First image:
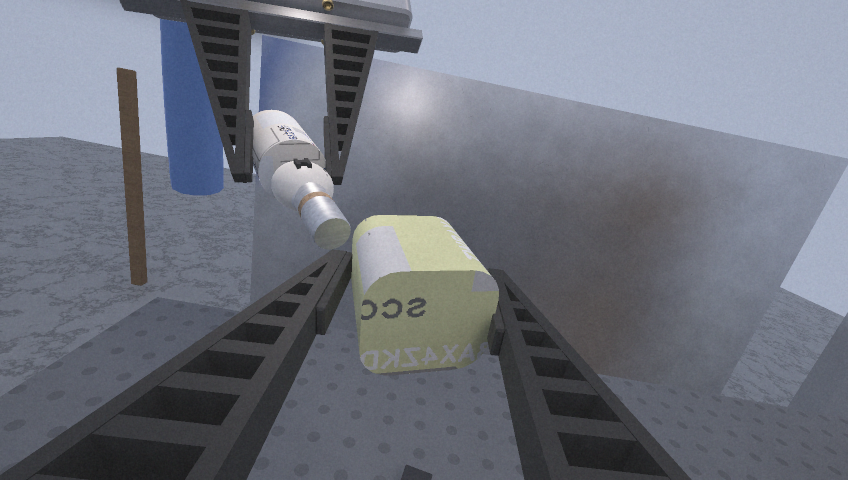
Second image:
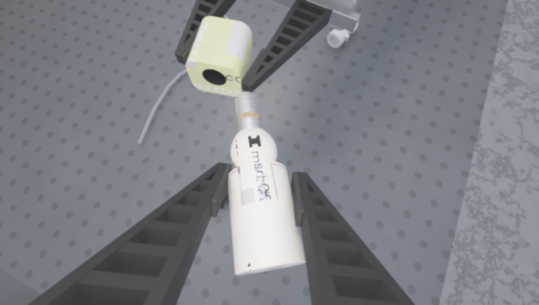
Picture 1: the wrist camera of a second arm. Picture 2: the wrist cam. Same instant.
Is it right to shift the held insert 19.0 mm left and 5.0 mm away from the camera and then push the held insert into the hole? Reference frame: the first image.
No. That move goes the wrong way. Tilt the held insert's tail end 15° right and 15° away from the camera, pivoting on its tip. Shift the held insert 19.0 mm right and 5.0 mm away from the camera. Then push it straight in.
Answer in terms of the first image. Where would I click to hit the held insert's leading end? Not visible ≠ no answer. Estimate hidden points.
[332, 234]
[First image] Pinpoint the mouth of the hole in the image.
[403, 249]
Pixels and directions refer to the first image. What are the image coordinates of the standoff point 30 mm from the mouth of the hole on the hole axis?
[388, 213]
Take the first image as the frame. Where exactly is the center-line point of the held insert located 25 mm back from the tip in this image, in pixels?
[308, 195]
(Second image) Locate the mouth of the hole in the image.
[214, 77]
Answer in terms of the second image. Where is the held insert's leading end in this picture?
[246, 99]
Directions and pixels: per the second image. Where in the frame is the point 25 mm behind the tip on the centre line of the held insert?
[252, 138]
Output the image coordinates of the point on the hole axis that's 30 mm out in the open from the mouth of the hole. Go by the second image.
[199, 126]
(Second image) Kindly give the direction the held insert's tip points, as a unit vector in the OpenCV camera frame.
[-0.16, -0.86, 0.49]
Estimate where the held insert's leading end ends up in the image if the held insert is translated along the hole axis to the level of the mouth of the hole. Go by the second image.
[249, 83]
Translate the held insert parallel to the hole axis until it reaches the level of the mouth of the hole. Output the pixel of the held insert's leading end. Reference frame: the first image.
[333, 249]
